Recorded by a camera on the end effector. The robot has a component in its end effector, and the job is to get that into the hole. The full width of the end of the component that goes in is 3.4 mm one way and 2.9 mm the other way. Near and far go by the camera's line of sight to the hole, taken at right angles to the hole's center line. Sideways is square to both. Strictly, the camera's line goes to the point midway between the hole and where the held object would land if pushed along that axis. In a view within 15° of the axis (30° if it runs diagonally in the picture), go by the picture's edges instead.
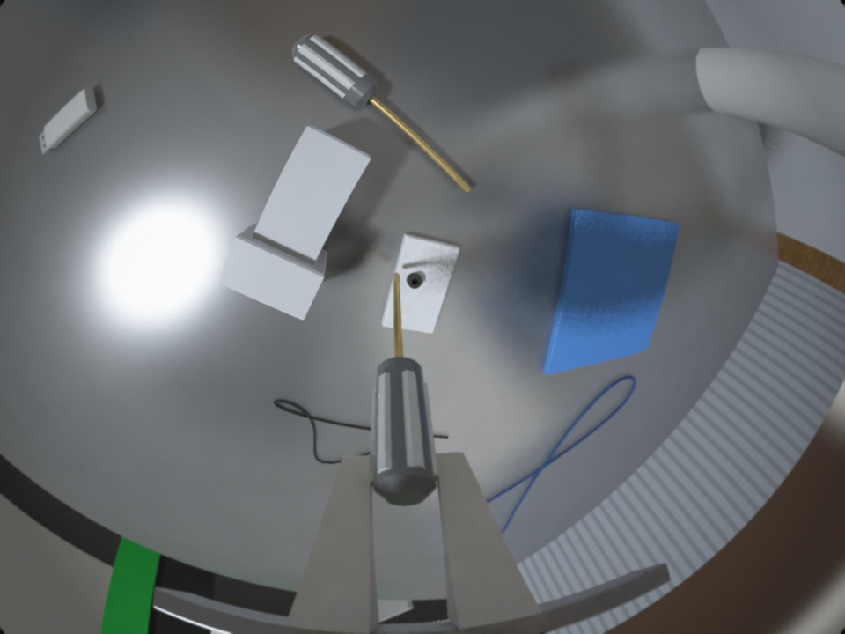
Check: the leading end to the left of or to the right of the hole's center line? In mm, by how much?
Left, 7 mm

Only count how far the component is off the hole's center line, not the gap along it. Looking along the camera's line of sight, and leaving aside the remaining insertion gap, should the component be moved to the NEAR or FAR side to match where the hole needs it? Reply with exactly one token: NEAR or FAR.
FAR

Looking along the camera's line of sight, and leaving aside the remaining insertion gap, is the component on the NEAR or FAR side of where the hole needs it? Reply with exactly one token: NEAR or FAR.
NEAR

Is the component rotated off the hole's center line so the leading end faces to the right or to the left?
Right

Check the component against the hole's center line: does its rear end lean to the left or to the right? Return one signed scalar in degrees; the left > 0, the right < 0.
11.6

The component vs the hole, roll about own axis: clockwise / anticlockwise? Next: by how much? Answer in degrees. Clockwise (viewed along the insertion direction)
Can't tell exactly from this view: somewhere between 12.0° clockwise and 29.0° anticlockwise. A closer look or another angle would help.

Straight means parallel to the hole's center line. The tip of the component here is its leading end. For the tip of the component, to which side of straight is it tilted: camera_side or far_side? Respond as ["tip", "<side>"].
["tip", "camera_side"]

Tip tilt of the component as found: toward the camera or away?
As found, the tip is tilted 2.9° toward the camera.

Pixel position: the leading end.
(396, 275)

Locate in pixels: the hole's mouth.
(415, 281)

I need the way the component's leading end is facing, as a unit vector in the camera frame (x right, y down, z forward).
[-0.08, -0.56, 0.82]

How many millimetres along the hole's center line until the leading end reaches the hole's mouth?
5 mm

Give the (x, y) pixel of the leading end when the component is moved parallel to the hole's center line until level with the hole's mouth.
(395, 272)
